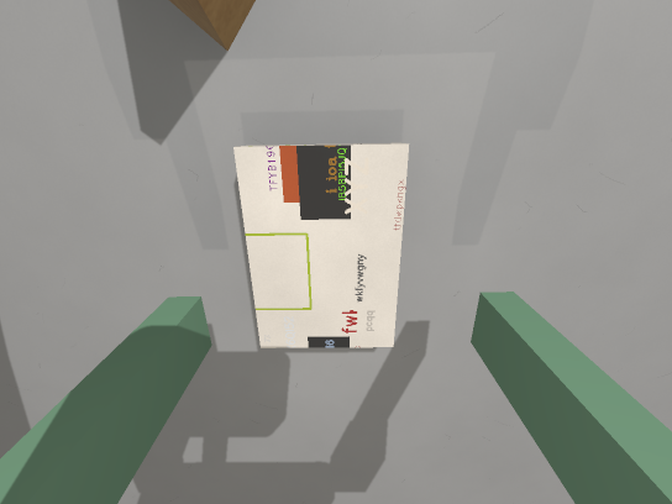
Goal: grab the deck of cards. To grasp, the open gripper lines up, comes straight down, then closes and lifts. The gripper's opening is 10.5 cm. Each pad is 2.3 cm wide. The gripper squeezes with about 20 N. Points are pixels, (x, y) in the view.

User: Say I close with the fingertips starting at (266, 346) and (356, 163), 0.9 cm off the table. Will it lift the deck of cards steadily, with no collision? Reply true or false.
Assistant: false
